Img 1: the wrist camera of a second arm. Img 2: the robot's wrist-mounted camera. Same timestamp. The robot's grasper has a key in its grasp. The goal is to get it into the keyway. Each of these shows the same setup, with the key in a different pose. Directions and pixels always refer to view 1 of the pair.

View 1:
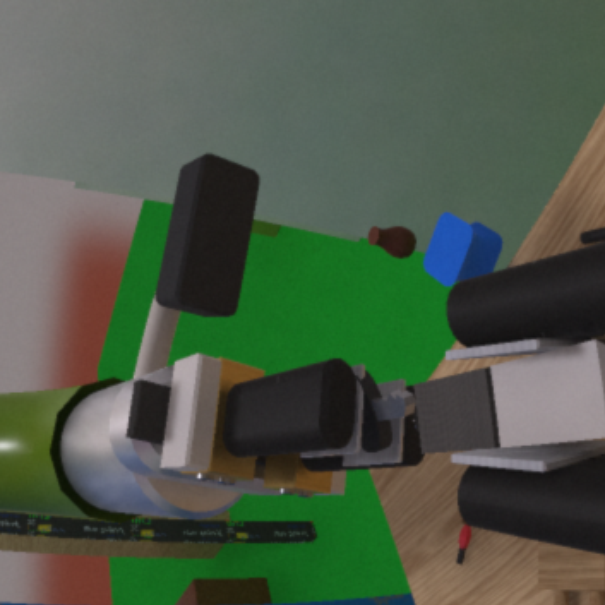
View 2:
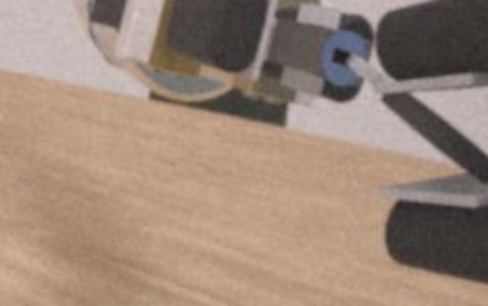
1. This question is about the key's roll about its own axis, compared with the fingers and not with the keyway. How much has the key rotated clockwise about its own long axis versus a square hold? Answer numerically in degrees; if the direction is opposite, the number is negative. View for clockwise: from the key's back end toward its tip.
30
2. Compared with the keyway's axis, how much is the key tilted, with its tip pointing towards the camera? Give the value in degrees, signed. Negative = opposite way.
15

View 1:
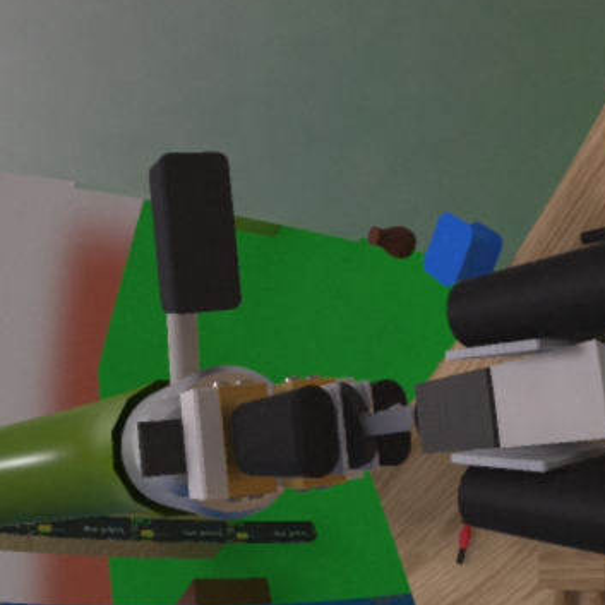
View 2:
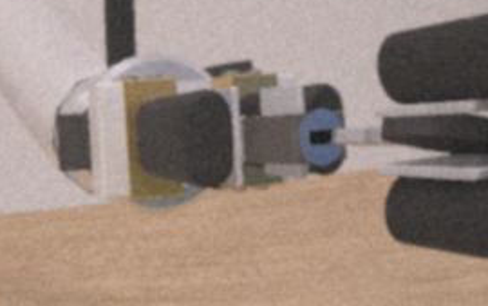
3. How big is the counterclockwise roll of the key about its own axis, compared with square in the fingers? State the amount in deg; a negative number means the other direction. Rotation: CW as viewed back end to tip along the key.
-13
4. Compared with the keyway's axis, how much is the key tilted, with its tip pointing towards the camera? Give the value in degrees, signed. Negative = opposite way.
0
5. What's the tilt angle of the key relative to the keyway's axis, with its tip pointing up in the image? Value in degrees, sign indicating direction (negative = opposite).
0

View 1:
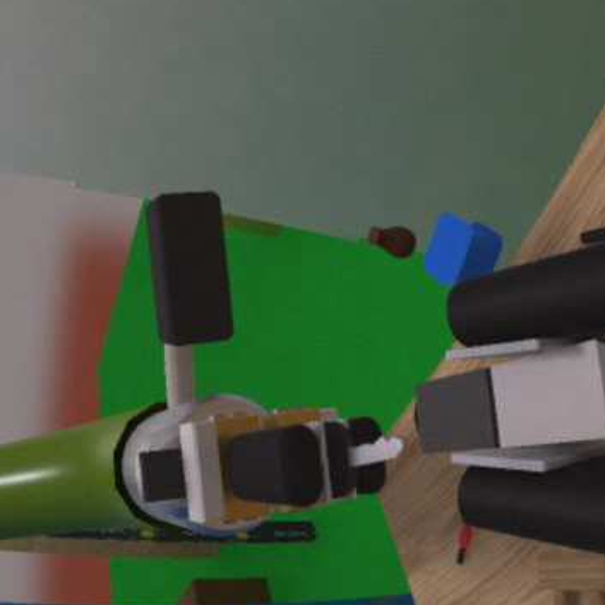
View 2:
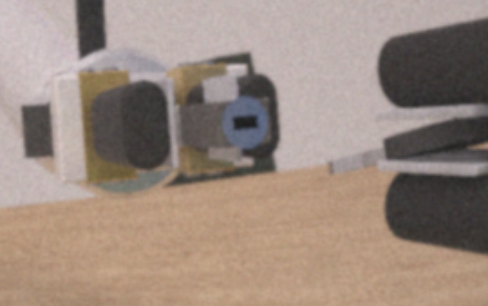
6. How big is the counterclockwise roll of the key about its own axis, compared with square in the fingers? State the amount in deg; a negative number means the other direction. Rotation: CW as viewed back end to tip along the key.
-1
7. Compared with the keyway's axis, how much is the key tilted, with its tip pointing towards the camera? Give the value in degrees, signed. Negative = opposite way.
-11
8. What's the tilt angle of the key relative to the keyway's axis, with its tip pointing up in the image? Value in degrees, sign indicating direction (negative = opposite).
6

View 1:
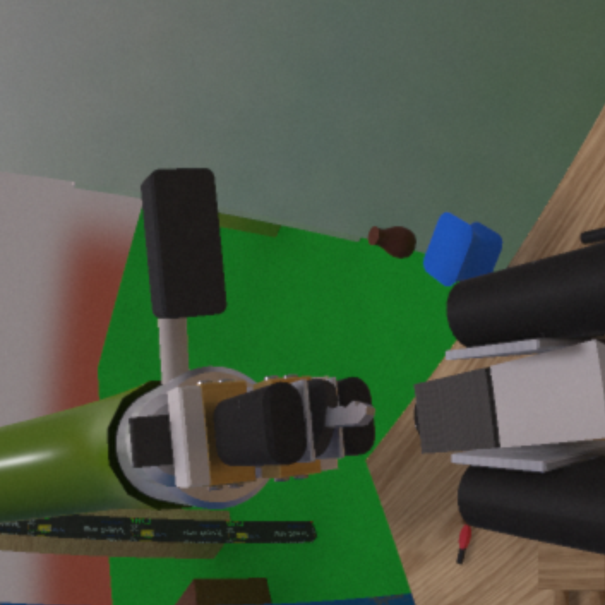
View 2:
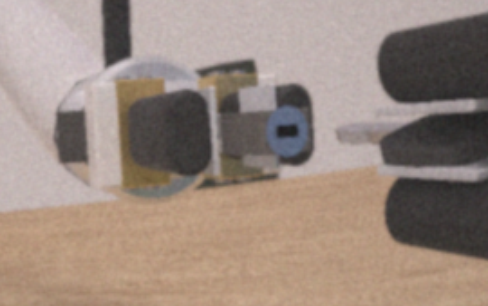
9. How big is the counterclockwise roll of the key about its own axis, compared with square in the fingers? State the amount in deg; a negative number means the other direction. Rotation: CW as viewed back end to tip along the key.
16
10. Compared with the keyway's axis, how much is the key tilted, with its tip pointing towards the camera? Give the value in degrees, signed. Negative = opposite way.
1
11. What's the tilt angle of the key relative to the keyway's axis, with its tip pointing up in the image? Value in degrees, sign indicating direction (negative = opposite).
-2

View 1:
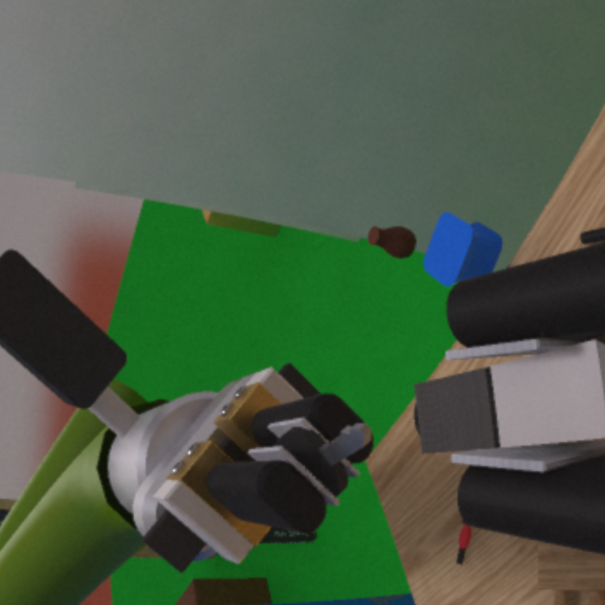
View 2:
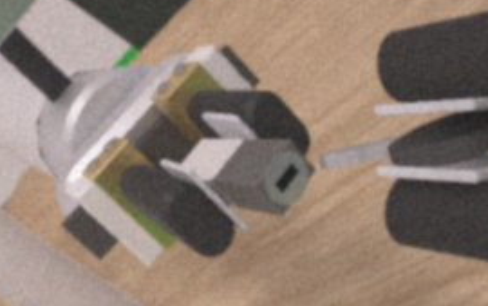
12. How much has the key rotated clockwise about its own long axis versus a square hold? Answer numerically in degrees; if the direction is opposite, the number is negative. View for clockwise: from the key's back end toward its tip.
-14
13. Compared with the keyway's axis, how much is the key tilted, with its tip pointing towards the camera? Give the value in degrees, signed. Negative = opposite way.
2
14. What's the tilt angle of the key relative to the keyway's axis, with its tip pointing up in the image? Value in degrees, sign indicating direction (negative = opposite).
14
